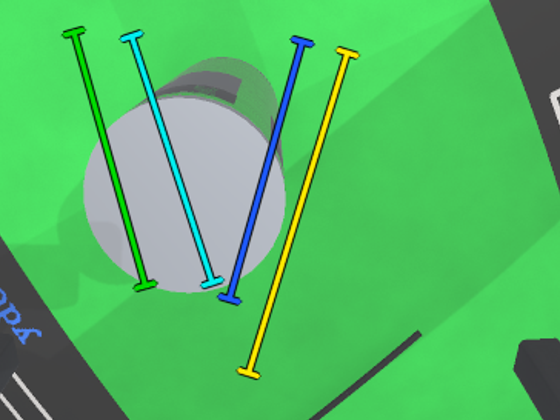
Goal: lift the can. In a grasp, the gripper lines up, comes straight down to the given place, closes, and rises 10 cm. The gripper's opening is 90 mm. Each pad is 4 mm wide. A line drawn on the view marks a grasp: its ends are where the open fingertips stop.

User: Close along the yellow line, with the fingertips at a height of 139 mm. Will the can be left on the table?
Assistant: Yes.
